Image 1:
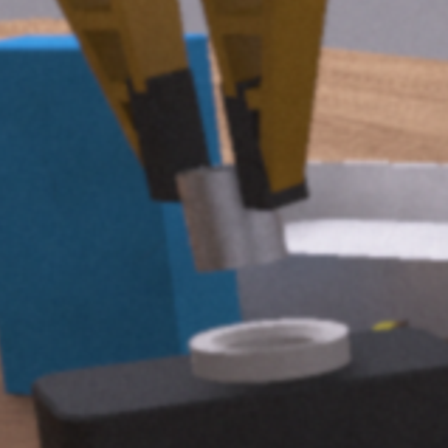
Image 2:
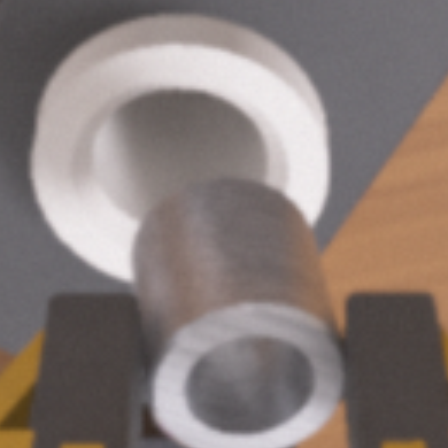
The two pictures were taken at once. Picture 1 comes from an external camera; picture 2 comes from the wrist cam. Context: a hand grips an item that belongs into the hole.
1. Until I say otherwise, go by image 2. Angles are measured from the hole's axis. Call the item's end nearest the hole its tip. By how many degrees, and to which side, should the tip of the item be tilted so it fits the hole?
7° to the right

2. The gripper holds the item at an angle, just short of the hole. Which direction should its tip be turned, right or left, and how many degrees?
Right, 7 degrees

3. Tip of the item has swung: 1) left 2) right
1

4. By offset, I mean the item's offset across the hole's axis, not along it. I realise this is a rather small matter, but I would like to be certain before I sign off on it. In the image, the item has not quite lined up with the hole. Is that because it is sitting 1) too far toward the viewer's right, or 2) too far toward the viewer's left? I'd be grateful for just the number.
1

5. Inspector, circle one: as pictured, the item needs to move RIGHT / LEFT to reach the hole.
Left

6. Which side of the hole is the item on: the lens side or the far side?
the lens side

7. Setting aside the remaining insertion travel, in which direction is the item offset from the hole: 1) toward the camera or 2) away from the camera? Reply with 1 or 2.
1

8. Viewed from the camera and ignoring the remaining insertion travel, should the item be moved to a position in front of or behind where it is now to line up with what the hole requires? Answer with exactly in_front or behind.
behind
